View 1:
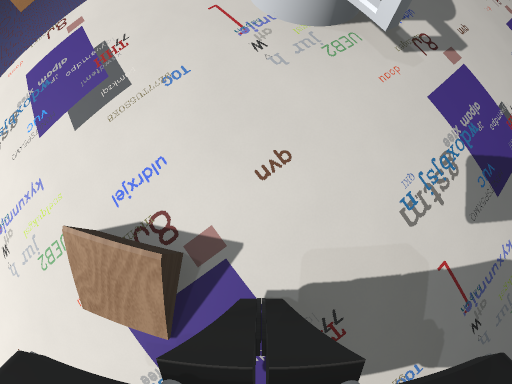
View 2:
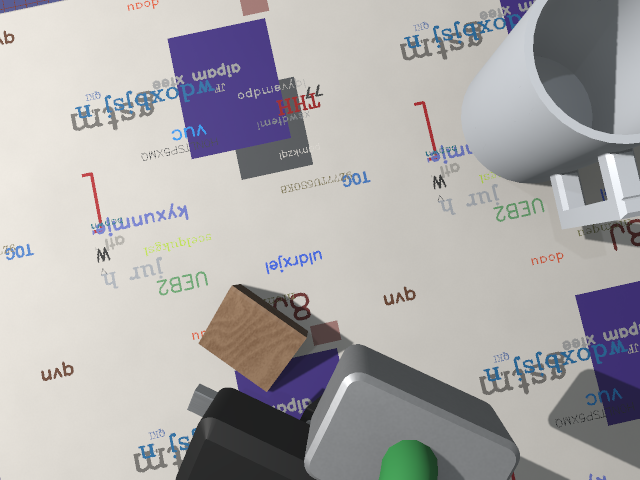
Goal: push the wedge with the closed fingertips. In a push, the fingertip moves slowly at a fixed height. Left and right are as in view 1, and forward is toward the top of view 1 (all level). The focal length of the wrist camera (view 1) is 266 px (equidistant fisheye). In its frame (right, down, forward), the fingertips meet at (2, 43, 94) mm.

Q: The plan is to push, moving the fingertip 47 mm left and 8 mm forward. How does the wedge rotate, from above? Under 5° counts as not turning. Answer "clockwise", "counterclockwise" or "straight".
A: straight
